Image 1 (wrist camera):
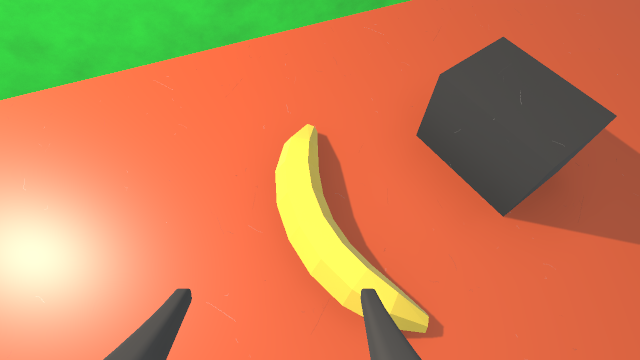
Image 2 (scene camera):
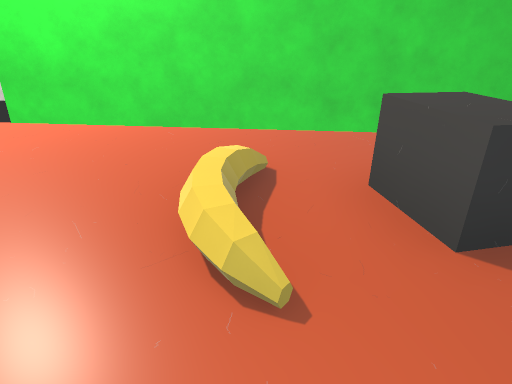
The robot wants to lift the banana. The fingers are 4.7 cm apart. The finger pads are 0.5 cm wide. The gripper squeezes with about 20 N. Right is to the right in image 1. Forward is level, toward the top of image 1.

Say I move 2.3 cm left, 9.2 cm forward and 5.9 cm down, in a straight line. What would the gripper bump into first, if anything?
Nothing
